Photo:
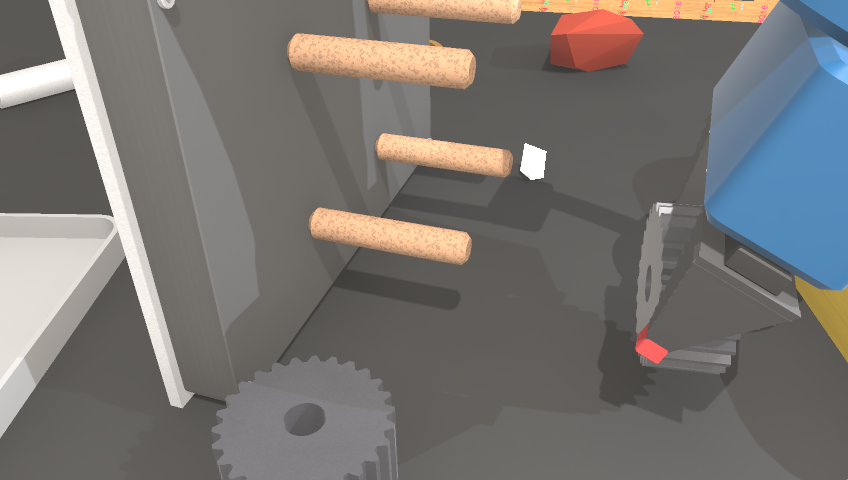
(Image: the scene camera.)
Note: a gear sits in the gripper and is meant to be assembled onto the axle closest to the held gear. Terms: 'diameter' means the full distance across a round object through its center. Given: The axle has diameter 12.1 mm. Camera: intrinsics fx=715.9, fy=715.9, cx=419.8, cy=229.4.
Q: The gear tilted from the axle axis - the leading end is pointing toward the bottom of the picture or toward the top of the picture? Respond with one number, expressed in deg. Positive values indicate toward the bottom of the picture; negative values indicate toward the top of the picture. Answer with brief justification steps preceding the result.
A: Leading end at (648, 283)
10 mm back along its center line: (679, 286)
If it were straight, that would be at (679, 289)
The difference has a component of 2.6 px toward the top of the picture
At about 3.02 px/mm, that's 2.6 / 3.02 = 0.9 mm
Its tail end leans asin(0.9 / 10) = 5° that way, so its leading end points toward the bottom of the picture
Final answer: +5
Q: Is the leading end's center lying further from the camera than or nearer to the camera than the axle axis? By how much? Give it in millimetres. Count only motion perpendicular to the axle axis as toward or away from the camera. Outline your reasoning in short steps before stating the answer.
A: Leading end at (648, 283), axle at (468, 249)
Gap along the axis ≈ 62.6 mm
Pushed straight on, it lands at (467, 251)
Its miss has a component of 0.5 px nearer to the camera
Scale that way ≈ 0.59 px/mm
Offset = 0.5 / 0.59 = 0.8 mm
Final answer: Nearer, 0.8 mm
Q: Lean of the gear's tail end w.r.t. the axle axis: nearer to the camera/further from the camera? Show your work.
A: If it were straight, the gear would be seen about 92° from end-on
It's seen about 98° from end-on
Its tail end leans 98 - 92 = 6° further from the camera, so its leading end points nearer to the camera
Final answer: Further
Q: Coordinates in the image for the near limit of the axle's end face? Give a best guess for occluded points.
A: (466, 249)
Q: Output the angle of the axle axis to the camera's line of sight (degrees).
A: 78°
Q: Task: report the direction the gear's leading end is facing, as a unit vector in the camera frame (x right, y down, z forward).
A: [-0.98, -0.08, 0.17]
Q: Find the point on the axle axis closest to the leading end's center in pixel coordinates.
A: (648, 281)
